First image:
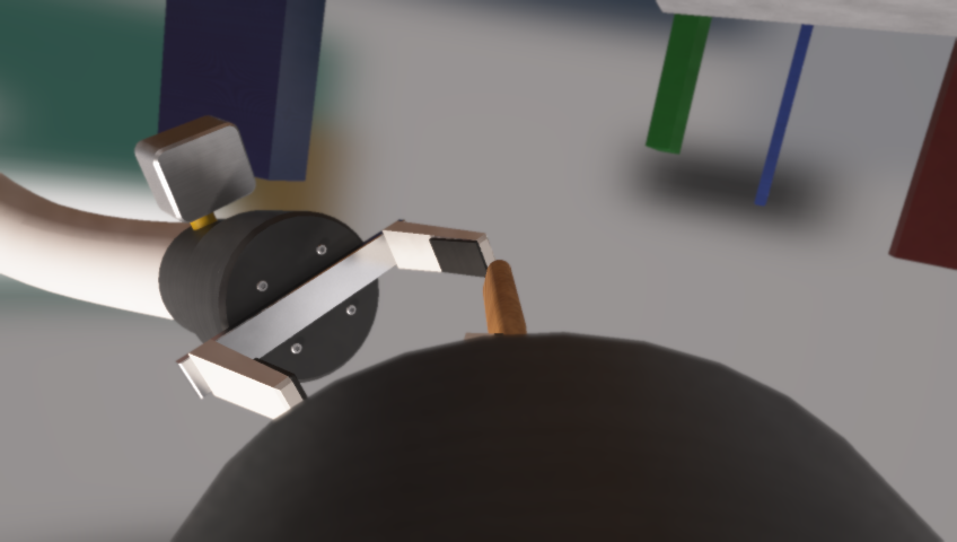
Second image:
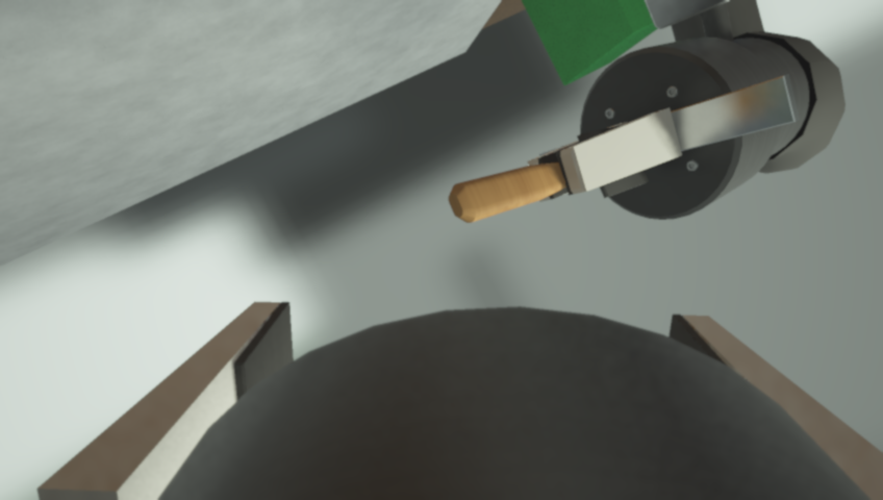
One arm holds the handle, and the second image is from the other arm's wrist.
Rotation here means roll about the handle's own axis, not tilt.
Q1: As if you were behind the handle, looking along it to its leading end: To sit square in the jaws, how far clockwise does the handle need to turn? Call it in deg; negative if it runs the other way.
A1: -11
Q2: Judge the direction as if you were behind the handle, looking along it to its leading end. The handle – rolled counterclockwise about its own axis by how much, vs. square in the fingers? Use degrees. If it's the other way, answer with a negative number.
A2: -11
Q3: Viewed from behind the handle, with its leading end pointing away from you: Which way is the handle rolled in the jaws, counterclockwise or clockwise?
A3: Clockwise
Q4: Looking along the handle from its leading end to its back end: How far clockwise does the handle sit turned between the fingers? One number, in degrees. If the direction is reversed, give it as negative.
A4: -11
